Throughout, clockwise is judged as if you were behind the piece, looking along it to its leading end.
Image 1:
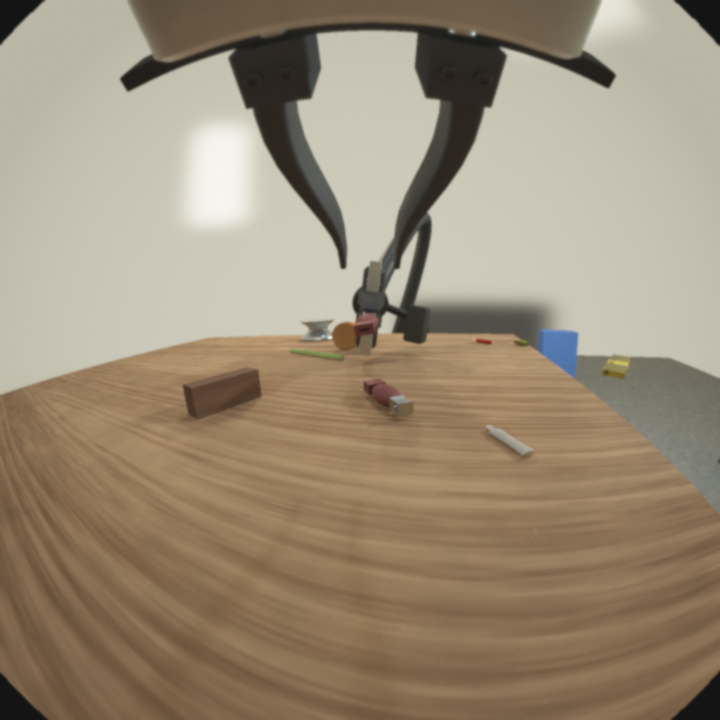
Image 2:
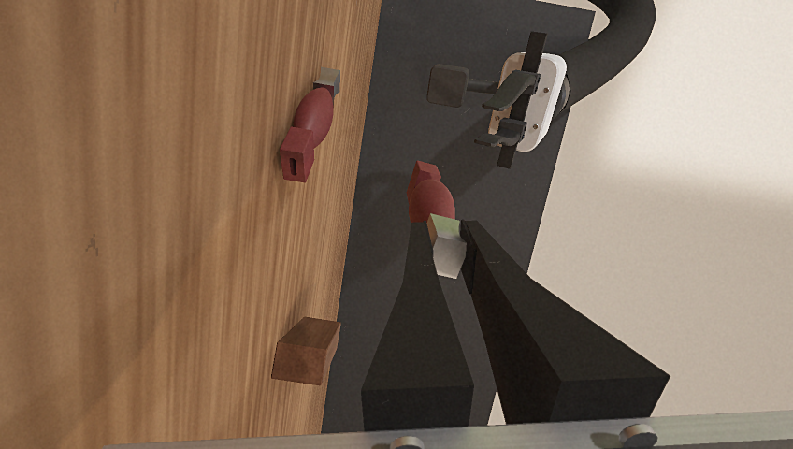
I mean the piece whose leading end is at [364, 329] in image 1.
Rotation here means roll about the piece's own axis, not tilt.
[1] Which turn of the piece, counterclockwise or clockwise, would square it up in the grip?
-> Counterclockwise
